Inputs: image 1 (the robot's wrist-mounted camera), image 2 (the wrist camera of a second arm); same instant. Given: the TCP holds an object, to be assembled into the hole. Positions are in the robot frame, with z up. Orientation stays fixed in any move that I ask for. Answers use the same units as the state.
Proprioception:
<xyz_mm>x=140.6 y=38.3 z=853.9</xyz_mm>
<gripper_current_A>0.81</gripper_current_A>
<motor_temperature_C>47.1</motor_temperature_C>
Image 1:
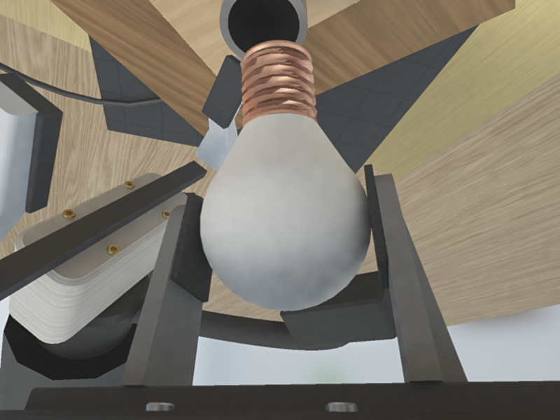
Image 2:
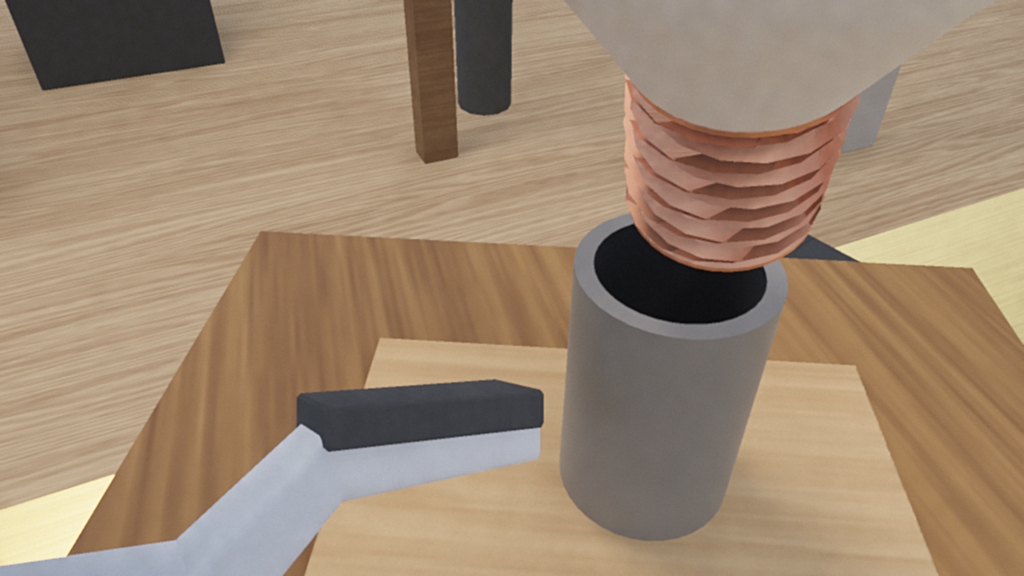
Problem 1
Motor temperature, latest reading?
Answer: 47.1 C

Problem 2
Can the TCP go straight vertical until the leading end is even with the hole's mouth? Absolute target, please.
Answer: x=140.6 y=38.3 z=838.0
